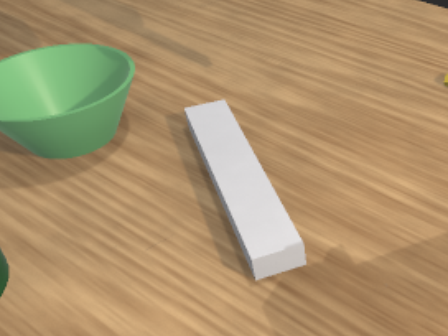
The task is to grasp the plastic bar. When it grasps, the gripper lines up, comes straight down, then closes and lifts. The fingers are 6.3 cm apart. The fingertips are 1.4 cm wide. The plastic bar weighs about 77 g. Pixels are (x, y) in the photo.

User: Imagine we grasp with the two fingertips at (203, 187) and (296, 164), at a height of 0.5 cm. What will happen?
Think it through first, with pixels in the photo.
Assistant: Way in: clear.
The fingers overlap it by 1.1 cm from their tips.
Width at the pads: 2.9 cm
Once gripped, the pads press on it head-on.
Weight: about 77 g
Center of mass: (237, 176), 0.3 cm horizontally from the middle of where it's gripped
The pads can hold that.
Answer: It's held firmly, and lifts cleanly.
